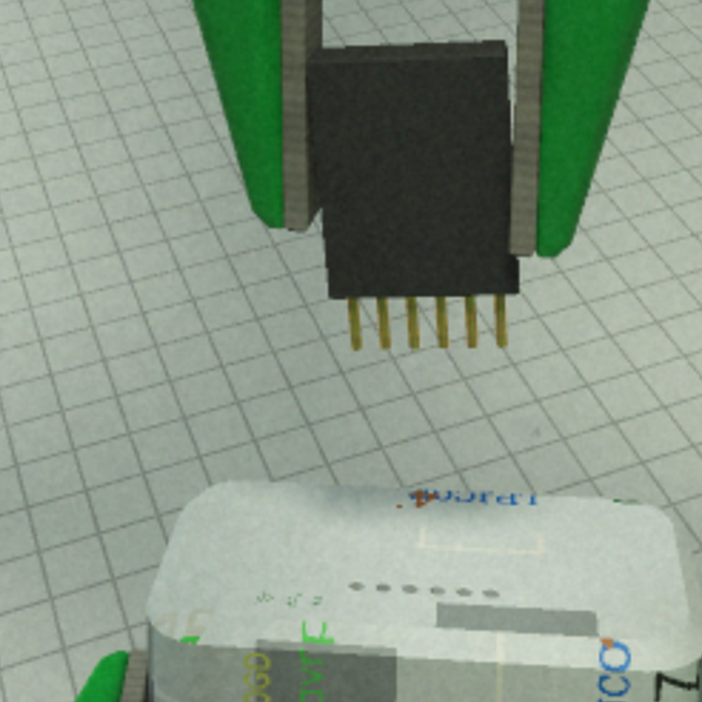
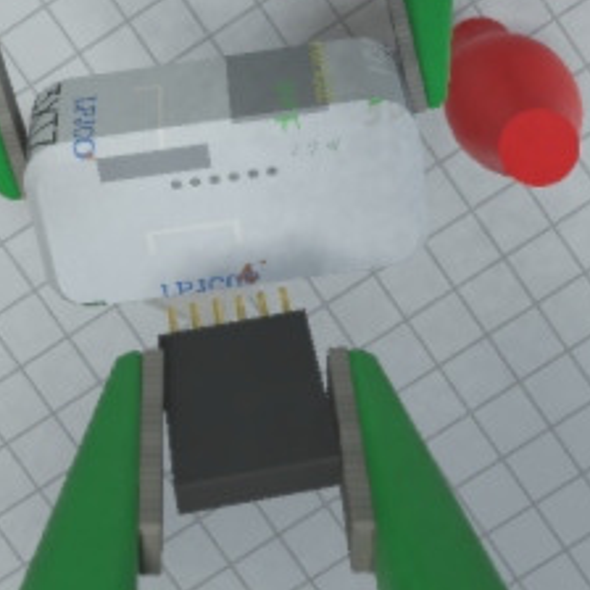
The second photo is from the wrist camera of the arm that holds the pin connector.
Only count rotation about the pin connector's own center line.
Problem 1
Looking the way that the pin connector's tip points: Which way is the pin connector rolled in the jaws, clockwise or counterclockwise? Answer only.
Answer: counterclockwise

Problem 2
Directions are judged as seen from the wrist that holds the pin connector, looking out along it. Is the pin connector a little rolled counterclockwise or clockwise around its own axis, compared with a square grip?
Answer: counterclockwise

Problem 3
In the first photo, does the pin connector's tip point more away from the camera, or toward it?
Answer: away

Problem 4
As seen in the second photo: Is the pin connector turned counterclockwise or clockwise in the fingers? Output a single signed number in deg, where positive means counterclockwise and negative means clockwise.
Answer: 8
